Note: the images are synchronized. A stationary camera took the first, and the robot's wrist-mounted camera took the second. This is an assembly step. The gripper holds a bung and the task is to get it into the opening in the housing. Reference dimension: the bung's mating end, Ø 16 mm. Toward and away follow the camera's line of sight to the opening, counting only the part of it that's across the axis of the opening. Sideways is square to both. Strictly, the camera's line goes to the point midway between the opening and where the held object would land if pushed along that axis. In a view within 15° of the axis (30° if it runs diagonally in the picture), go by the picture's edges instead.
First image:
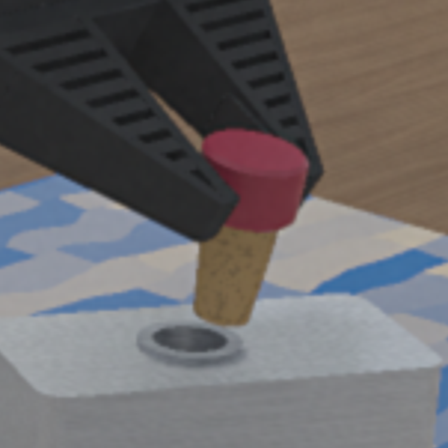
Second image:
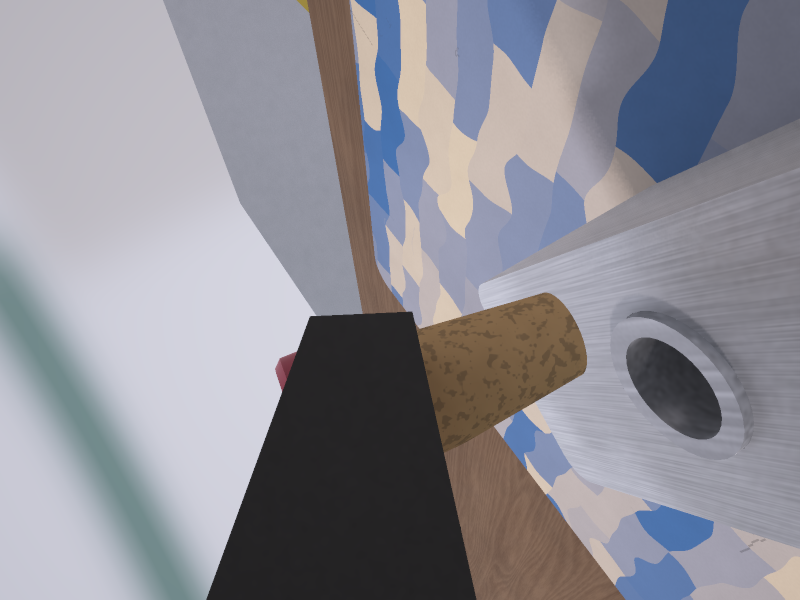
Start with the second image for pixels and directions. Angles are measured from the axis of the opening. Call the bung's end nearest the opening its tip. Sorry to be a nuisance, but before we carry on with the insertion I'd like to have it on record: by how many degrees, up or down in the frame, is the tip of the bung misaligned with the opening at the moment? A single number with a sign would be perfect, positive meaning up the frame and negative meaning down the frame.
-9°

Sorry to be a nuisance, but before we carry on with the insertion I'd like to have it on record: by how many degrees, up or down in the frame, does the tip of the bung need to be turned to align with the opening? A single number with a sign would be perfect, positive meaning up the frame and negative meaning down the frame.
+9°

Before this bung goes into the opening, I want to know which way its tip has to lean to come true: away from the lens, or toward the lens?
Away from the lens

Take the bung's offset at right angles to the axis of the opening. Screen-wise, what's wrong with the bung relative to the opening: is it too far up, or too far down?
It's too far up on the screen.
